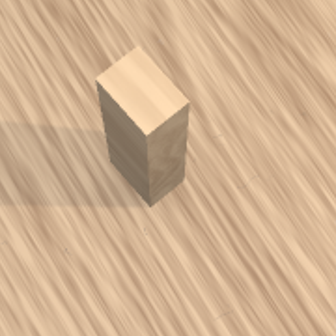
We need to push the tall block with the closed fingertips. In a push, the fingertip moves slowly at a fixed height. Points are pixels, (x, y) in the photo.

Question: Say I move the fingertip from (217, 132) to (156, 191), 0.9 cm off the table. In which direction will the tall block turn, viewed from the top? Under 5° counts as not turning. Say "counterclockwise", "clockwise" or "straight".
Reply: clockwise
